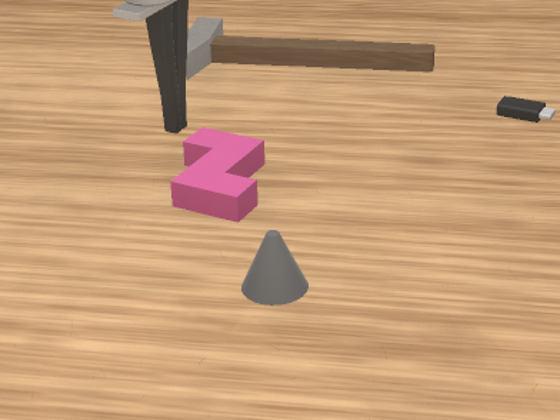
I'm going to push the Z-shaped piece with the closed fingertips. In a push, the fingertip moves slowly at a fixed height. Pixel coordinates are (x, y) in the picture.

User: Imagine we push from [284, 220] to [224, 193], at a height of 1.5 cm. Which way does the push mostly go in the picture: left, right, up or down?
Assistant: left

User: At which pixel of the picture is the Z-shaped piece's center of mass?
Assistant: [219, 172]

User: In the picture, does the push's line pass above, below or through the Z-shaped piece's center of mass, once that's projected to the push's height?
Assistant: Below it

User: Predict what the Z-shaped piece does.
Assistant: It slides, and turns clockwise by about 10° (seen from above).
